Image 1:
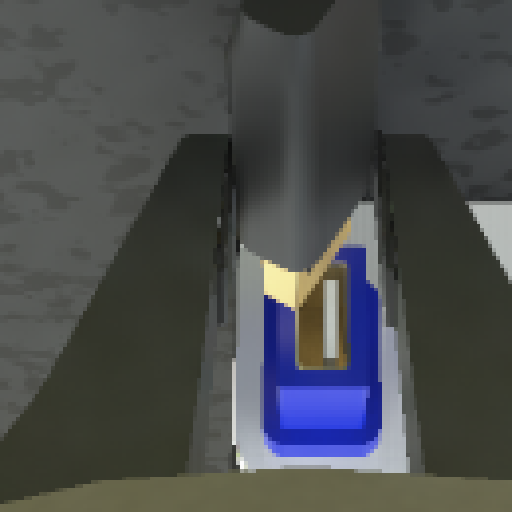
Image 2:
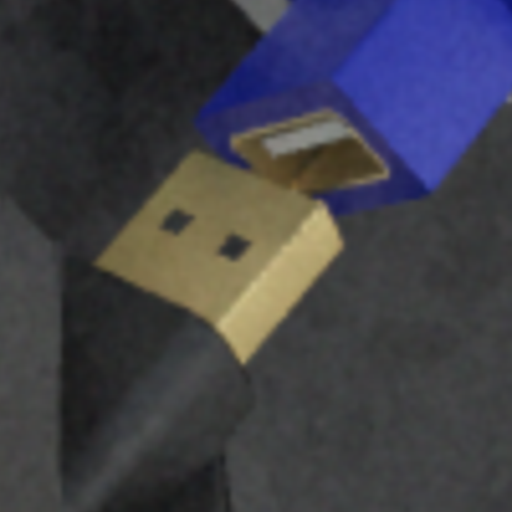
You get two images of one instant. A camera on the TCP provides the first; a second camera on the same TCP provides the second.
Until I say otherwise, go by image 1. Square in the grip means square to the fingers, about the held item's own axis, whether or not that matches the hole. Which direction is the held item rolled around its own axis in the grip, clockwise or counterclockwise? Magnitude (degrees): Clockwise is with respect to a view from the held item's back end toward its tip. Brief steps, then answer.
Across its tip, its midline runs from [290, 255] to [324, 272]
Square in the fingers, that would run from [287, 263] to [327, 263]
So it's rolled about 31° clockwise
Answer: 31° clockwise

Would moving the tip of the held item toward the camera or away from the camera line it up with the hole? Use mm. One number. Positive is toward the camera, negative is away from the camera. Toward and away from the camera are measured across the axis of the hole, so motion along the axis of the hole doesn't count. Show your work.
Image 1: tip at [307, 263], hole at [322, 315]
Image 2: tip at [269, 195], hole at [307, 156]
Let g be the gap along the axis, d the offset away from image 1's camera, and s the offset to the right in image 1
s ≈ -1.8 mm
In image 1 it looks 5.9 mm out along the axis: 0.4 g + 0.91 d + 0.01 s = 5.9
In image 2 it looks 3.6 mm out along the axis: 0.88 g + 0.44 d - 0.16 s = 3.6
Solving: g = 0.7 mm, d = 6.2 mm
Answer: +6.2

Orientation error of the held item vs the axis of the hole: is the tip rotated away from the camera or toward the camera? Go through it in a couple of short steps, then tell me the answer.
Tip at [307, 263]
30 mm back along its center line: [305, 110]
If it were straight, that would be at [307, 132]
The difference has a component of 23.2 px away from the camera
At about 8.68 px/mm, that's 23.2 / 8.68 = 2.7 mm
Its back end leans asin(2.7 / 30) = 5° that way, so its tip points toward the camera
Answer: toward

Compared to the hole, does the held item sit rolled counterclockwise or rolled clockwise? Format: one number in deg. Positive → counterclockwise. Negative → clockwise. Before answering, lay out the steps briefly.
Across its tip, its midline runs from [290, 255] to [324, 272]
Matched to the hole, that would run from [287, 263] to [327, 263]
So it's rolled about 31° clockwise
Answer: -31

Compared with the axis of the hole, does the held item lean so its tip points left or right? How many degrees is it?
0°

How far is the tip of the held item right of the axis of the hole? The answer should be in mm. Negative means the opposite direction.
-1.8
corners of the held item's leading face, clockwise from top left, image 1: [317, 217], [350, 234], [297, 312], [263, 294]
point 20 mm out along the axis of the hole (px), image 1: [324, 236]
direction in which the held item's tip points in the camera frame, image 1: [0.01, 0.55, 0.84]
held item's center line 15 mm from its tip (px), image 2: [128, 358]
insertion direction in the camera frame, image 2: [0.59, -0.72, 0.36]
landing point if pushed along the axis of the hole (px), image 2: [274, 188]
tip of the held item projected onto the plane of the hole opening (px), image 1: [307, 266]

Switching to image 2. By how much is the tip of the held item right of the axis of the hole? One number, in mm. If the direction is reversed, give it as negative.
-0.3
